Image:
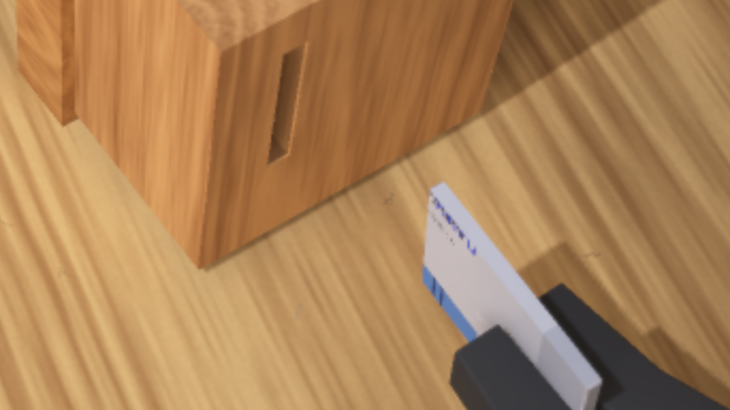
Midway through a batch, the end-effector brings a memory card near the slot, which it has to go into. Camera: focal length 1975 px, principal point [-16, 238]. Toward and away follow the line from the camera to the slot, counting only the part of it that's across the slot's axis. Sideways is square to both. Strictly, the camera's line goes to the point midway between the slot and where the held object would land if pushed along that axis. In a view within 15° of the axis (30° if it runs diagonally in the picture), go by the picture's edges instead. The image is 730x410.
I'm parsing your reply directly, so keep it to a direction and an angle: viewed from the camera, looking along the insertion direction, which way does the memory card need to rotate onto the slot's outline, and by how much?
clockwise 7°
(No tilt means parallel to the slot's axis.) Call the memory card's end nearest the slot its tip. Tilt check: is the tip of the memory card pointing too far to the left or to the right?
right
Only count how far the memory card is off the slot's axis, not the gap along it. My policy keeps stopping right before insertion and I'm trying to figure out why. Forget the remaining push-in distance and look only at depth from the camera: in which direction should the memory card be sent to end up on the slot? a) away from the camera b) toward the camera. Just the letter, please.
b
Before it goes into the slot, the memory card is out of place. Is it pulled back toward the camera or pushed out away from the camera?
Pushed out
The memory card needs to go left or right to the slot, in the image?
Left
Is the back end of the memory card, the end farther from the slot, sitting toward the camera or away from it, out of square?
Toward the camera
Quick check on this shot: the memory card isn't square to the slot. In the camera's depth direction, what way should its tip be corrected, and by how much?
Toward the camera, 3°
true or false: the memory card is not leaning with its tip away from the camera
false
